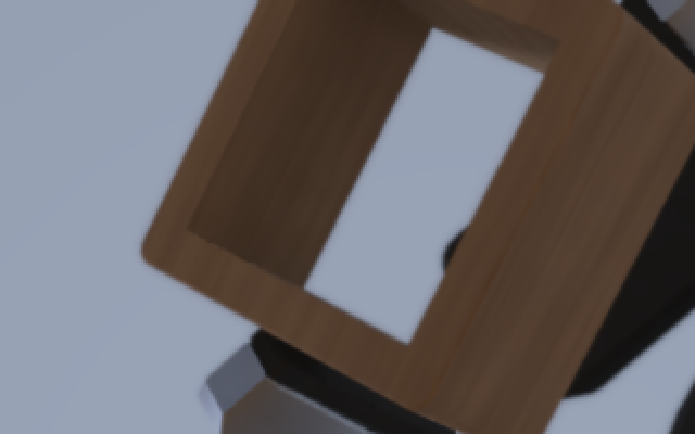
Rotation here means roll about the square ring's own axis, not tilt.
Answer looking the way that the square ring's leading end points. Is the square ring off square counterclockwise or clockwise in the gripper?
Clockwise

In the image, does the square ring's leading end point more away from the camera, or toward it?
Toward

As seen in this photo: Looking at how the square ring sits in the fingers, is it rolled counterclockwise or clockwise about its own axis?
Counterclockwise

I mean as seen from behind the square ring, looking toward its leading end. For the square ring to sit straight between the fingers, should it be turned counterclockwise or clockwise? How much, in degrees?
26° counterclockwise

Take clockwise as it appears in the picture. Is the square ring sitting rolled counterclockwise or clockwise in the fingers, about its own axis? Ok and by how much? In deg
26° counterclockwise
